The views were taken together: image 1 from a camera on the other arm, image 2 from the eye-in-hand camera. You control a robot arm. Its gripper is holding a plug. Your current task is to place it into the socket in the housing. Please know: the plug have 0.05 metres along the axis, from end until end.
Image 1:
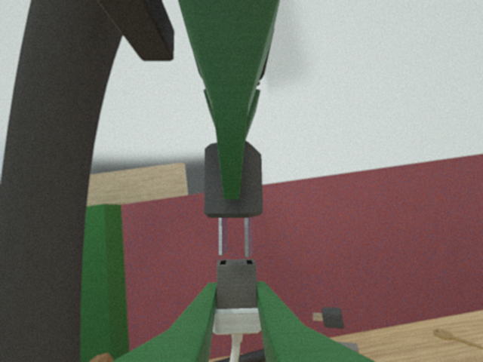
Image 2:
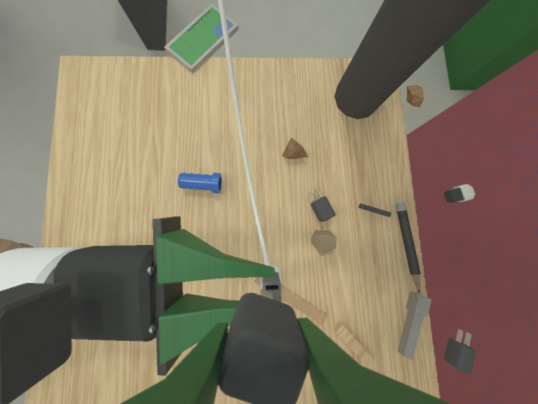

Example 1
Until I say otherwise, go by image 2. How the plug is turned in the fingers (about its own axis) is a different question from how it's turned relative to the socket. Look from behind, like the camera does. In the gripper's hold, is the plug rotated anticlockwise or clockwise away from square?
It's rotated clockwise by 22 degrees.

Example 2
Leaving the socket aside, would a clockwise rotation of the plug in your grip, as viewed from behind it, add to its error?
Yes

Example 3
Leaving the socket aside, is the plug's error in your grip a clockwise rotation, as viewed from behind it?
Yes

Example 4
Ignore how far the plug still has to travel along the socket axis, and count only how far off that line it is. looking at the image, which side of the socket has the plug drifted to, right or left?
left

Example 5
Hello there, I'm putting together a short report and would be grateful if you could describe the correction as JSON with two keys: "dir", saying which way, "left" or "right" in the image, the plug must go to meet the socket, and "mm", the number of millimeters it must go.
{"dir": "right", "mm": 6}

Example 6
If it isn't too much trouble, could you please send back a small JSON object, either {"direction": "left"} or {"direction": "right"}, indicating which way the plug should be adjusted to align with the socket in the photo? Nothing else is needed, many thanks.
{"direction": "right"}

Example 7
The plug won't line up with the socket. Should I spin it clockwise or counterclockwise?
Spin it 22° counterclockwise.

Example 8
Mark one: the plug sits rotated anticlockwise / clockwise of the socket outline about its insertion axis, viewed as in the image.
clockwise

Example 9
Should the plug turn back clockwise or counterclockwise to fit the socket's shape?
counterclockwise
